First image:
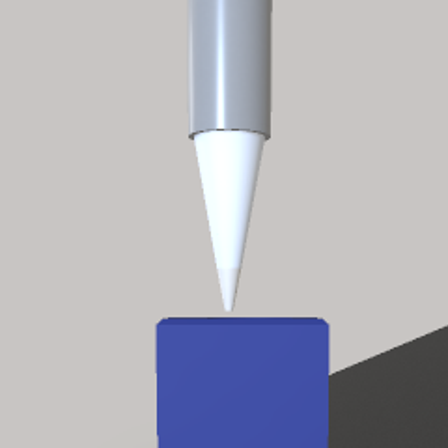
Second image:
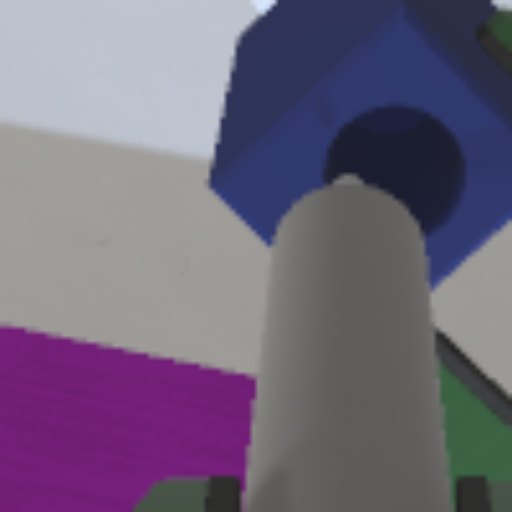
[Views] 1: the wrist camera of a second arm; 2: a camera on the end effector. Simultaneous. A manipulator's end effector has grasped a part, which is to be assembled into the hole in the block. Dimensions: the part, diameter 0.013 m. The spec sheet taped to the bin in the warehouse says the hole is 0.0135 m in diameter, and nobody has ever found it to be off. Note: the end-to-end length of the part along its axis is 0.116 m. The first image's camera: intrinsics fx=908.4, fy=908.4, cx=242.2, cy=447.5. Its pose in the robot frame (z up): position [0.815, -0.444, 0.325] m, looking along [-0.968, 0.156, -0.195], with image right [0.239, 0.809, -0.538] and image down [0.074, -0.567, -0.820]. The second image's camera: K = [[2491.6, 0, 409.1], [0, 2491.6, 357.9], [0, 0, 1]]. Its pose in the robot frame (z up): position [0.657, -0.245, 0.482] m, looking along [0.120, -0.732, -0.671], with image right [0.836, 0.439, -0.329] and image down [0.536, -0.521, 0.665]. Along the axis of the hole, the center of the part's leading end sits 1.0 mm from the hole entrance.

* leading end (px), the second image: (349, 179)
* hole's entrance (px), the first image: (249, 317)
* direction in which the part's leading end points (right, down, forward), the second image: [-0.02, -0.31, 0.95]
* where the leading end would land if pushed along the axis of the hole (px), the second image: (349, 177)

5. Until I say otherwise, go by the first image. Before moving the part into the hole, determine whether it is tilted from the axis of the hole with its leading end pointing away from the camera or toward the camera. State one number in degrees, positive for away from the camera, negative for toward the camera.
0

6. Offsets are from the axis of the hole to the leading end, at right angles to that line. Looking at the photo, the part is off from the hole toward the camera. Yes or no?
No

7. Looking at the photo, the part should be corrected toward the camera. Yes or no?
Yes
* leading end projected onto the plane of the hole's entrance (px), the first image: (229, 317)

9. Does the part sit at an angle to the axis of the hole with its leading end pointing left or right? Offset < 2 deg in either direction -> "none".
none
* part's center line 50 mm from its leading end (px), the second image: (348, 342)
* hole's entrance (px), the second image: (394, 175)
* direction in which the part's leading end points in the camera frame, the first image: [-0.01, 0.99, 0.15]
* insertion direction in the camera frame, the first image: [0.00, 0.99, 0.16]

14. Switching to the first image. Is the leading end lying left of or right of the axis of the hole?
left

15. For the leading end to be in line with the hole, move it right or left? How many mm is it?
right, 3.3 mm
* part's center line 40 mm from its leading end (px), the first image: (229, 49)
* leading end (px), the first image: (229, 311)

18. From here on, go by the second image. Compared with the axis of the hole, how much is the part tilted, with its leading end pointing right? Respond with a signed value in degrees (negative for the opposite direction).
0
